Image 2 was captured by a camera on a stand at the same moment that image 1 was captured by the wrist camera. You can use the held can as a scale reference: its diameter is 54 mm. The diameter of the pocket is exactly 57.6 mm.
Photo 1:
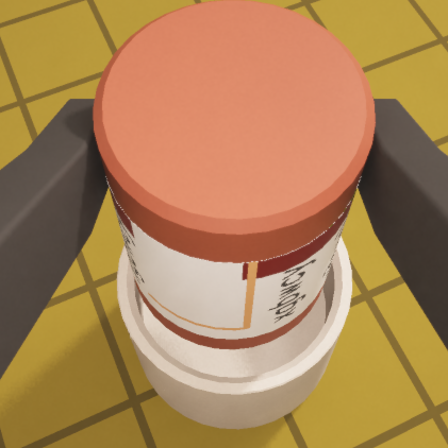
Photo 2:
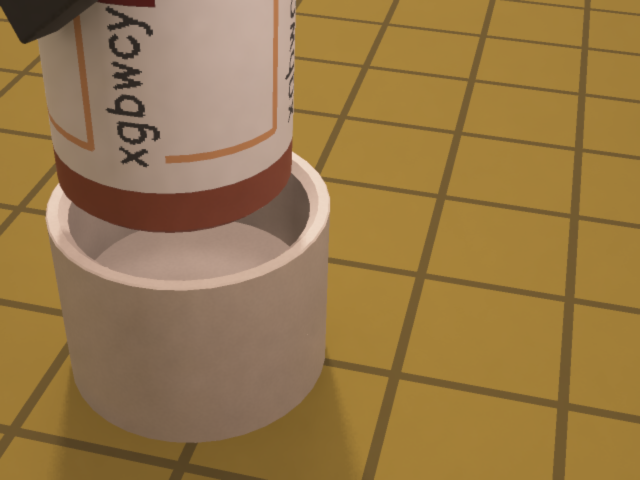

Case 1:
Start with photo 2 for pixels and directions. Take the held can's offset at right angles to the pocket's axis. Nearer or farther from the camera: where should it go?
nearer
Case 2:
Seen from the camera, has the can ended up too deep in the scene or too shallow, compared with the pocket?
Too deep
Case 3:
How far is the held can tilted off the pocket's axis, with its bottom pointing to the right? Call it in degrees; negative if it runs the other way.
-1
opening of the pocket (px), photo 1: [234, 273]
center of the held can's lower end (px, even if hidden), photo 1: [229, 255]
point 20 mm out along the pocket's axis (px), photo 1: [234, 245]
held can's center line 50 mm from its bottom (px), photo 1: [232, 167]
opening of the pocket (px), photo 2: [189, 199]
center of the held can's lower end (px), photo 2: [176, 170]
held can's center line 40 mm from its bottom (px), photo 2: [167, 9]
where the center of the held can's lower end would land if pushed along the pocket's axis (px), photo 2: [178, 198]
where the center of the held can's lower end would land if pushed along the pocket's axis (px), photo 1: [230, 266]
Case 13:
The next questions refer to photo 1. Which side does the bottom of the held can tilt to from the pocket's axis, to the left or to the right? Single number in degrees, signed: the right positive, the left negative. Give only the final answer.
-1
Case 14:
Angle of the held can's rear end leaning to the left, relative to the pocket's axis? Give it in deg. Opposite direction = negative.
-1
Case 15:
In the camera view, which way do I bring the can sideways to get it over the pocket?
To the right
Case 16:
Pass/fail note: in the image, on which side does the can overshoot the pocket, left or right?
Left
